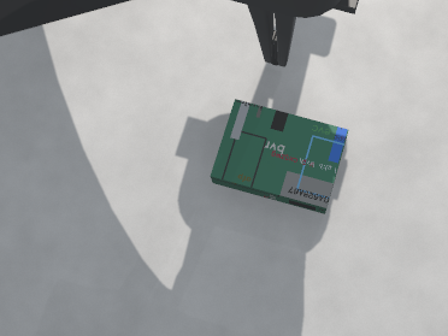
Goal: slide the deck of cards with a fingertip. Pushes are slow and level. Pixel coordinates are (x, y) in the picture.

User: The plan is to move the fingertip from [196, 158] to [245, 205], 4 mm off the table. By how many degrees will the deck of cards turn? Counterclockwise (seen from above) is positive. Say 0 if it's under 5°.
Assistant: 35
